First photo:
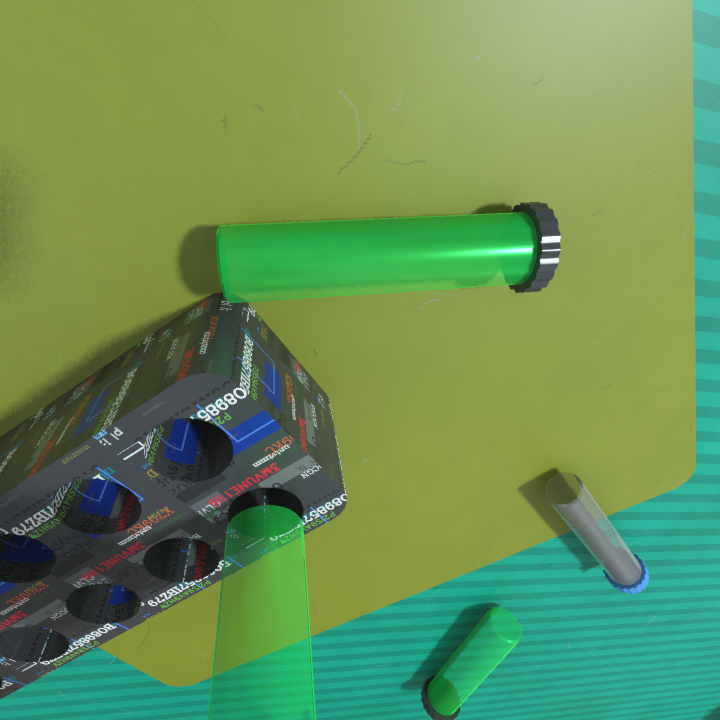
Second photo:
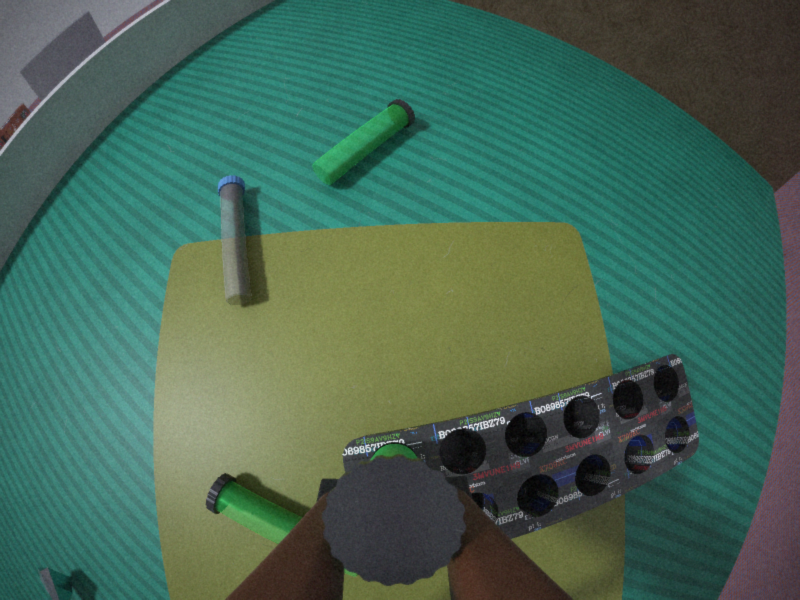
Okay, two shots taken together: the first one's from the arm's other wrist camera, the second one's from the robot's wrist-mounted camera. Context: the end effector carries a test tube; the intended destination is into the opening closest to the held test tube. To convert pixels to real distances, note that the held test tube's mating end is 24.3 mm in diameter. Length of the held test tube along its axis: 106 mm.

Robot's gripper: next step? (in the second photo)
It's lined up and straight, so push it straight in.
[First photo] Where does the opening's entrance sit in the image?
(266, 513)
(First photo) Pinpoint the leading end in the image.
(265, 528)
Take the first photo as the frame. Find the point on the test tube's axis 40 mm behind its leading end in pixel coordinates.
(263, 661)
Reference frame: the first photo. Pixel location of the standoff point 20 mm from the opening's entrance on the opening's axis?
(265, 567)
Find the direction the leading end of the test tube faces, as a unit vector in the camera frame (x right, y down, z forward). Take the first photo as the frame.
[-0.15, -0.53, 0.83]
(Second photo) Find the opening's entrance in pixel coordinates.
(394, 465)
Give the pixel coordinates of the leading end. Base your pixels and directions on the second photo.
(394, 467)
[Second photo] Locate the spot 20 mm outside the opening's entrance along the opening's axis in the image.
(394, 470)
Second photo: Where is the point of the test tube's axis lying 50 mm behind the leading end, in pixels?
(394, 482)
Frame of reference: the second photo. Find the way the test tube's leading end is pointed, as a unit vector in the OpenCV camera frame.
[-0.01, 0.35, 0.94]
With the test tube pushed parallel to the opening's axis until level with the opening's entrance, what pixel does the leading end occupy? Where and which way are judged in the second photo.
(394, 465)
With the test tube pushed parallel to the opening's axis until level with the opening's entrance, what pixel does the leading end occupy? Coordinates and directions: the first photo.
(265, 513)
